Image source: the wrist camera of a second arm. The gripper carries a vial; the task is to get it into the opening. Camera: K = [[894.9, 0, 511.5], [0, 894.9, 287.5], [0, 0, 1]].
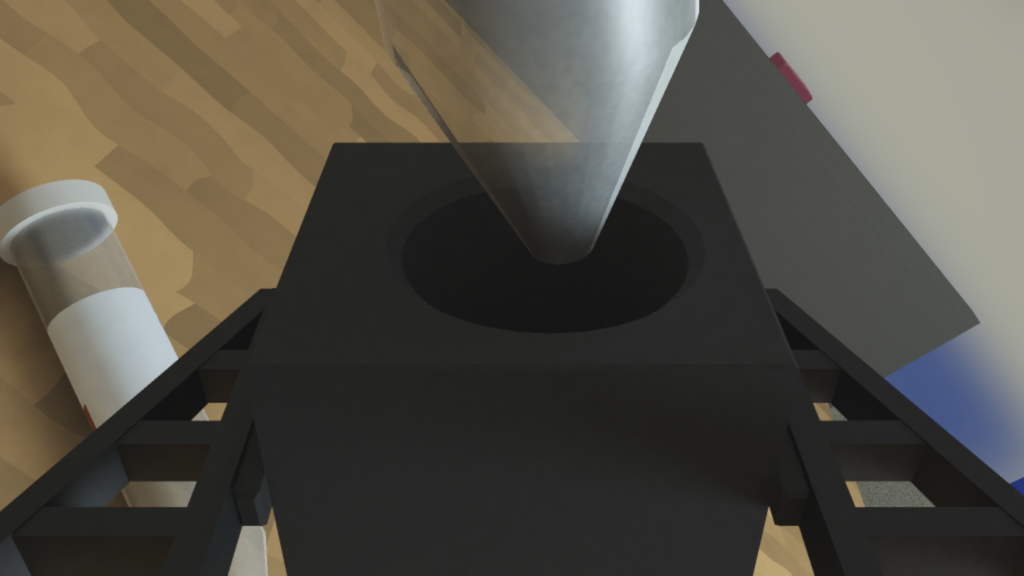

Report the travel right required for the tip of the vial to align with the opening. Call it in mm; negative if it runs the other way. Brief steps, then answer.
Tip at (561, 244), opening at (544, 238)
Gap along the axis ≈ 0.6 mm
Pushed straight in, it lands at (561, 249)
Its miss has a component of 16.9 px right
Scale that way ≈ 10.03 px/mm
Offset = 16.9 / 10.03 = 1.7 mm
Final answer: -1.7
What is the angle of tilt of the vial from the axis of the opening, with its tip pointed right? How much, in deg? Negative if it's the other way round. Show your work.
Tip at (561, 244)
20 mm back along its center line: (542, 54)
If it were straight, that would be at (568, 44)
The difference has a component of 25.6 px left
At about 11.73 px/mm, that's 25.6 / 11.73 = 2.2 mm
Its back end leans asin(2.2 / 20) = 6° that way, so its tip points right
Final answer: +6
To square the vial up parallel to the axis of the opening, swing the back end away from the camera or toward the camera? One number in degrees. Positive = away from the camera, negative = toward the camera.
+6
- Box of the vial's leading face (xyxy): [529, 225, 594, 264]
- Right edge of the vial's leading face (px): (594, 242)
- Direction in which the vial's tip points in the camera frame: [0.11, 0.77, 0.62]
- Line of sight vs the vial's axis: 54°
